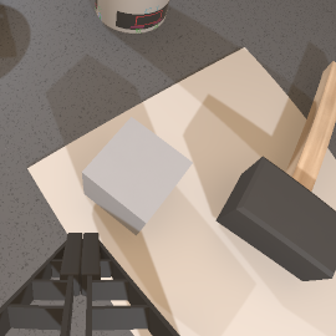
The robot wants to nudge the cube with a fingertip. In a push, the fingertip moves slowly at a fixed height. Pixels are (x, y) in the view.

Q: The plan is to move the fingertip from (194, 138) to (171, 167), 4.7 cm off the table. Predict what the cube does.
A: It slides, and turns clockwise by about 20° (seen from above).
